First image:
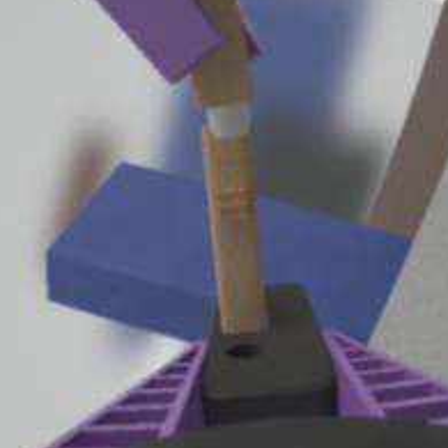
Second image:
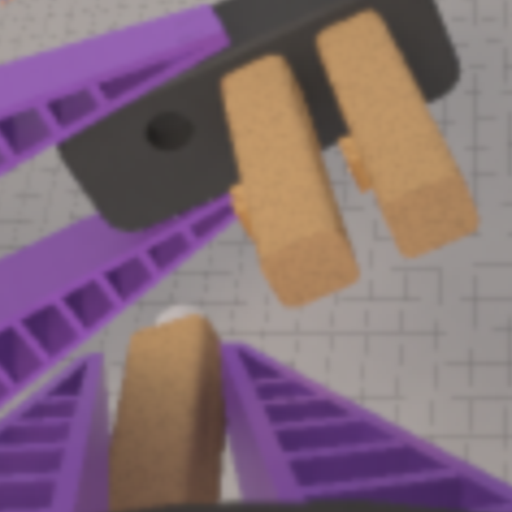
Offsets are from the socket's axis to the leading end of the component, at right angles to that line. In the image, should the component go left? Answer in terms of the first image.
Yes
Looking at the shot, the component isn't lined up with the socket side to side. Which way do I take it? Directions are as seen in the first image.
Left
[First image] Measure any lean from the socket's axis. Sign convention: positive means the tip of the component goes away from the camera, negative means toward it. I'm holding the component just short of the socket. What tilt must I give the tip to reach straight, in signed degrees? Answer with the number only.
-8
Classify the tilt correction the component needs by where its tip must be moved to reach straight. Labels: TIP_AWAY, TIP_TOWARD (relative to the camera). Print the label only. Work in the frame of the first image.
TIP_TOWARD
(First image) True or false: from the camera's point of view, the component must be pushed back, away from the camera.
True
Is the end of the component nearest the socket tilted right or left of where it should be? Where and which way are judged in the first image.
right
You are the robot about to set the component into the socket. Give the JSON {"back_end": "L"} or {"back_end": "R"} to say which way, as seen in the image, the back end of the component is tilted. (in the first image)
{"back_end": "L"}
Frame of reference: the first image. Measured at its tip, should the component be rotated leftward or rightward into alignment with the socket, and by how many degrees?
Leftward, 5°
